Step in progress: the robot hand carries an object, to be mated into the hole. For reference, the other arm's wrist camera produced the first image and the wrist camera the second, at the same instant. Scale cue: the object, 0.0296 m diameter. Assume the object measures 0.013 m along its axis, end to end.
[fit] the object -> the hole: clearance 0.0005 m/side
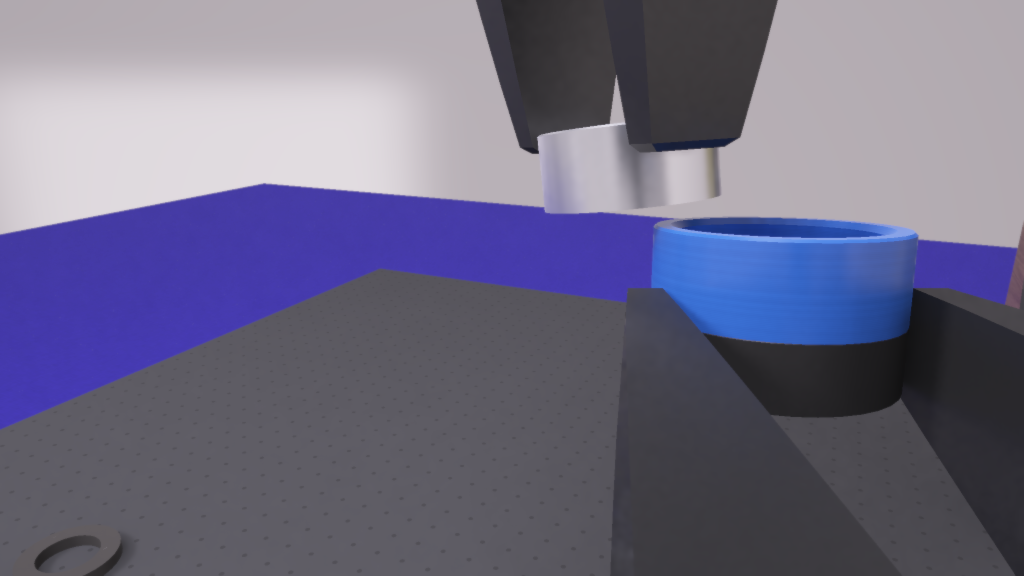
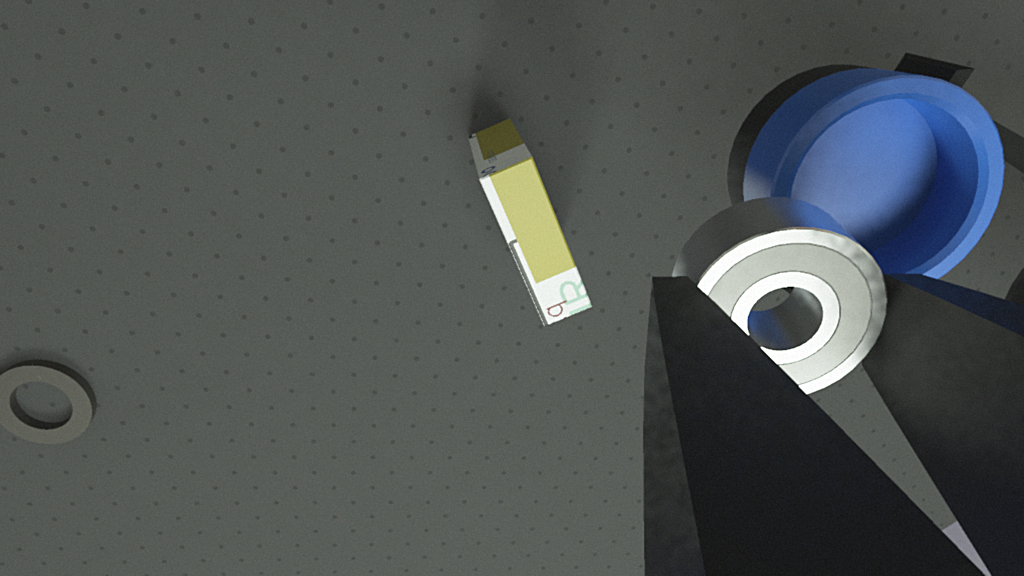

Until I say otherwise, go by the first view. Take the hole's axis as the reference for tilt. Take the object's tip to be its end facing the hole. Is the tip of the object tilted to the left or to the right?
The tip is tilted to the right.
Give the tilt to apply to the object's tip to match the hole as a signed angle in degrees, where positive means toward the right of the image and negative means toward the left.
-6°
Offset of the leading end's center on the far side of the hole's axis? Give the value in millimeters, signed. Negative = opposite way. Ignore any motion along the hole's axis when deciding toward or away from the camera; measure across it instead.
5.9
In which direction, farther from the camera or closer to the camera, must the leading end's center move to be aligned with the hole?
Closer
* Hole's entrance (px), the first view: (778, 226)
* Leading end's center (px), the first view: (631, 202)
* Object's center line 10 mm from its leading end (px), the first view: (626, 143)
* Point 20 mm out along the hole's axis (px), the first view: (787, 92)
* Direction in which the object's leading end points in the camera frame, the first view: [0.11, 0.98, 0.17]
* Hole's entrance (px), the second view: (886, 196)
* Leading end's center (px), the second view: (761, 281)
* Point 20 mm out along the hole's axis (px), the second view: (960, 232)
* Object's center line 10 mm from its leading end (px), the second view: (779, 310)
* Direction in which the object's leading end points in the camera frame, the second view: [0.05, -0.45, 0.89]
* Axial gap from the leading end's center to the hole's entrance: 2.9 mm
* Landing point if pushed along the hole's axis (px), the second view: (755, 275)
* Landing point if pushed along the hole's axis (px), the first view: (630, 219)
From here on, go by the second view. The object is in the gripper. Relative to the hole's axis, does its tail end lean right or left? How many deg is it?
Left, 3°
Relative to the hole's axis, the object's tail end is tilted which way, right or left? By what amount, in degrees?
Left, 3°
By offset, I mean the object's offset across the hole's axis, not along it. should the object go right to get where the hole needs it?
yes
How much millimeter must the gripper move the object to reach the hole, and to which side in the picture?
19.6 mm to the right
